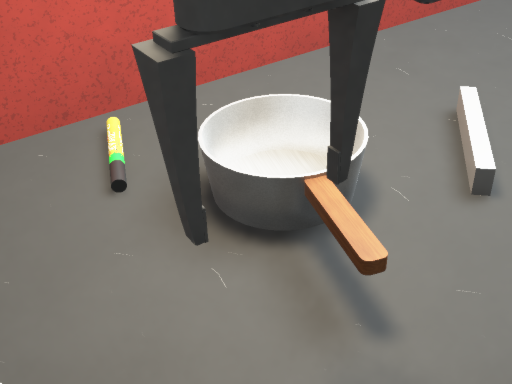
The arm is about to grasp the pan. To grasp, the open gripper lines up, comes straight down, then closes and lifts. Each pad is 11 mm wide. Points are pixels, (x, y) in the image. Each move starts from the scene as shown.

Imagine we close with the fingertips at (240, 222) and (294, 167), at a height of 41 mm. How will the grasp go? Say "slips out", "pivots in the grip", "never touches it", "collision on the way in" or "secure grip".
pivots in the grip

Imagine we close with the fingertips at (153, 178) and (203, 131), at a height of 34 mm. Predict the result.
The fingers miss it, and close on air.
